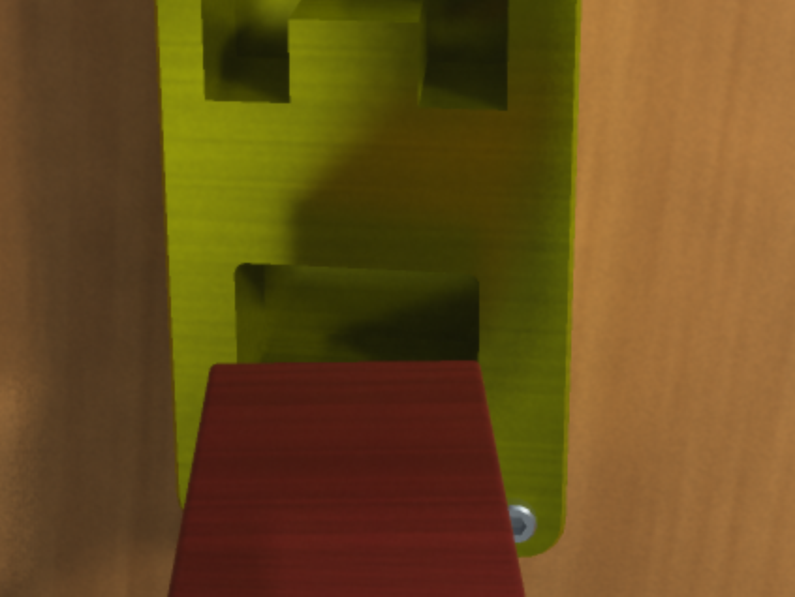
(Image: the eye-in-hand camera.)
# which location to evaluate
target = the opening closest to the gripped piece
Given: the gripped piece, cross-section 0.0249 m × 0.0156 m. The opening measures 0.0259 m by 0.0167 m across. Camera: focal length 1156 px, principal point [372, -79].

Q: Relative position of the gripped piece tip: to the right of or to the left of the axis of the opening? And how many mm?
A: 1 mm right
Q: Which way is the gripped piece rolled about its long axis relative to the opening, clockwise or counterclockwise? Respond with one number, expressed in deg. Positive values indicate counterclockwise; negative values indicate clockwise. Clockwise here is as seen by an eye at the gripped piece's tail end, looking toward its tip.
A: -0.7
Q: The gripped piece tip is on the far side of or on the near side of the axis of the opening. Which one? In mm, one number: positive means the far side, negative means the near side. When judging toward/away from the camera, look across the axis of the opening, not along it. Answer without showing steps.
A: 0
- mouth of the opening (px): [356, 340]
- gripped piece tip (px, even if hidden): [345, 430]
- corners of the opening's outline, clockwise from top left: [233, 262], [479, 274], [477, 418], [238, 403]
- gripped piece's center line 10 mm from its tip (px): [345, 506]
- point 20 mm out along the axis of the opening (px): [328, 464]
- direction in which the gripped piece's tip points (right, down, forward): [-0.03, -0.22, 0.97]
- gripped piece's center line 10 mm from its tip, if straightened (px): [329, 504]
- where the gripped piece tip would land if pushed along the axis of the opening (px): [363, 344]
